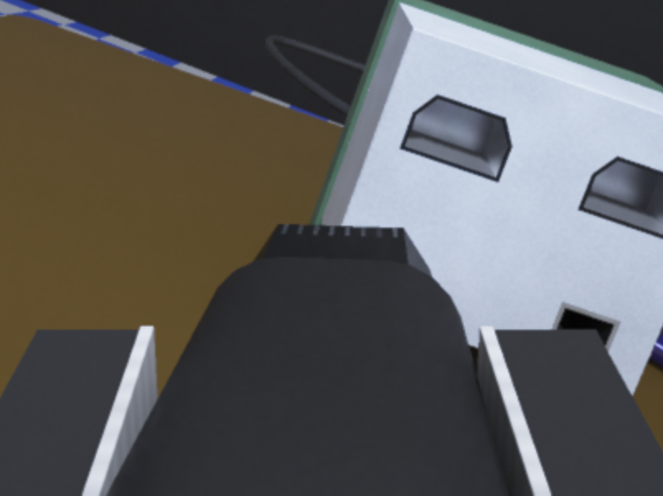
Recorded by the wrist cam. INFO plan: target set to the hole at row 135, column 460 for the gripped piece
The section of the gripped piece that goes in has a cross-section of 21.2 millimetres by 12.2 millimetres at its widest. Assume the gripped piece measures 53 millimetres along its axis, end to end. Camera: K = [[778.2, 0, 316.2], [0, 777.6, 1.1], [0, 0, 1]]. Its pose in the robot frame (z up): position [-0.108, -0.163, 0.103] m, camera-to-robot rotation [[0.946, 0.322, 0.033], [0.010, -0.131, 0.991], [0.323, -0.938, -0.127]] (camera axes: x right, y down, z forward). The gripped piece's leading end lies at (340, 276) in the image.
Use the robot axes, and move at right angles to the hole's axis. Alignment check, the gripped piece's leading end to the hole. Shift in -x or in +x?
+x
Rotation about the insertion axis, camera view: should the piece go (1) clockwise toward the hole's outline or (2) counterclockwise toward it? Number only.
1
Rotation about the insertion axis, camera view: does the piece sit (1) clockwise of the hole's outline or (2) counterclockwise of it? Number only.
2
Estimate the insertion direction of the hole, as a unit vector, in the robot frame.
[0.03, 1.00, 0.00]
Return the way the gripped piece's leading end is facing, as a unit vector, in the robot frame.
[0.10, 0.99, -0.09]
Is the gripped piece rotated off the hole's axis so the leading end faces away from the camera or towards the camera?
away
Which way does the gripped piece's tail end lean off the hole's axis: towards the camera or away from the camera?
towards
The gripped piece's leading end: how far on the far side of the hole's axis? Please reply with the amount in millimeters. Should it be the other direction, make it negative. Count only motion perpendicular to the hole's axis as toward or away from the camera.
-14
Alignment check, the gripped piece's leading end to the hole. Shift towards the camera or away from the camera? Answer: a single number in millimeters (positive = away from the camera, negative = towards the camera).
14
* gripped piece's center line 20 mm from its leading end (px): (330, 354)
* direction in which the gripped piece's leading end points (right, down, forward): [0.07, -0.01, 1.00]
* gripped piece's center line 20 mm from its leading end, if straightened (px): (338, 378)
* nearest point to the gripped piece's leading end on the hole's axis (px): (562, 340)
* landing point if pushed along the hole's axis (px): (342, 102)
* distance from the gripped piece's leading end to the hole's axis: 27 mm
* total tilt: 7 degrees
